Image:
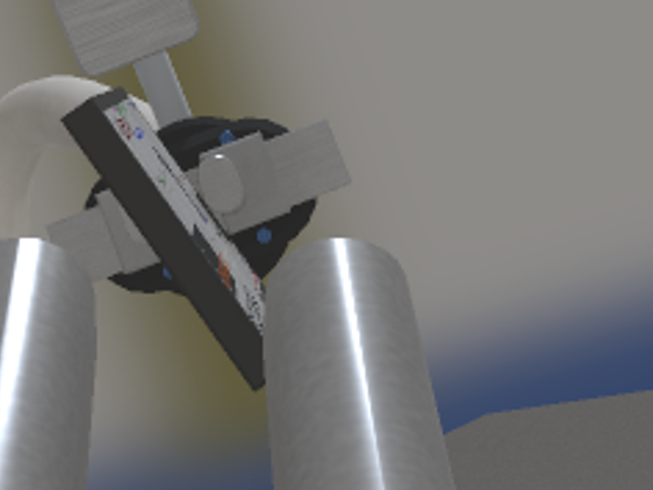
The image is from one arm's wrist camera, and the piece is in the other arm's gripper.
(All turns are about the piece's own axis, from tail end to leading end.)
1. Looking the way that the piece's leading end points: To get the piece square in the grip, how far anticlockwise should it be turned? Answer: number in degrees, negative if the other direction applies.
15

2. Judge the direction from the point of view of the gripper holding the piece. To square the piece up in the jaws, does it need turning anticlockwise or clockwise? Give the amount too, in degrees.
15° anticlockwise
